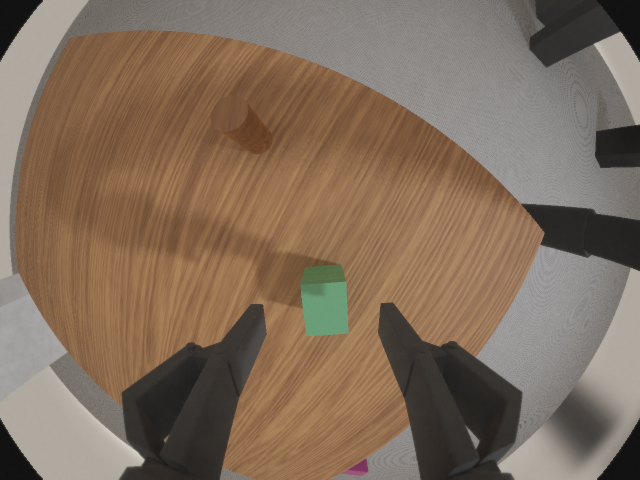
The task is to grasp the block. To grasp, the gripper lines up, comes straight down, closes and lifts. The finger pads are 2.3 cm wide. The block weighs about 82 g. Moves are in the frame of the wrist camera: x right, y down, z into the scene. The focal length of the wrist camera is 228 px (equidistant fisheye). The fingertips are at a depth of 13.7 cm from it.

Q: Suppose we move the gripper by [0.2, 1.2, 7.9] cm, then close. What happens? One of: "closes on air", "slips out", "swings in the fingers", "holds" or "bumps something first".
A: holds
